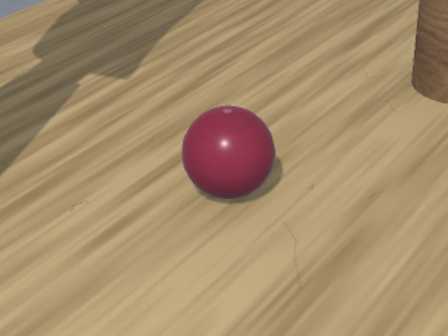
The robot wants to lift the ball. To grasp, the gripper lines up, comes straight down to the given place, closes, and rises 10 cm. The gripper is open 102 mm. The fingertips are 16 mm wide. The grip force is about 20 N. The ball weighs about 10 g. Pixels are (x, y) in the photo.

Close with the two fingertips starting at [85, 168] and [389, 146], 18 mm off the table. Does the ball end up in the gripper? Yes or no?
Yes
